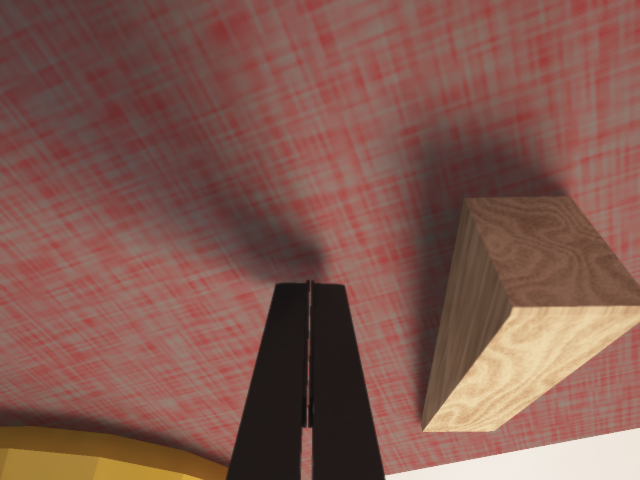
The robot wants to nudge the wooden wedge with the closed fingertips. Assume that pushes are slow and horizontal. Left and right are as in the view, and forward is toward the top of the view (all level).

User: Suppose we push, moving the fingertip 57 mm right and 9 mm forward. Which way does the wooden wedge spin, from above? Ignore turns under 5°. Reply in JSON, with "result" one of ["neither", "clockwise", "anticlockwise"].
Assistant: {"result": "clockwise"}

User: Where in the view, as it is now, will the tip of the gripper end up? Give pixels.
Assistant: (546, 268)

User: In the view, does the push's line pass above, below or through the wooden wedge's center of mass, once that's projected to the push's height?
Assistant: Above it
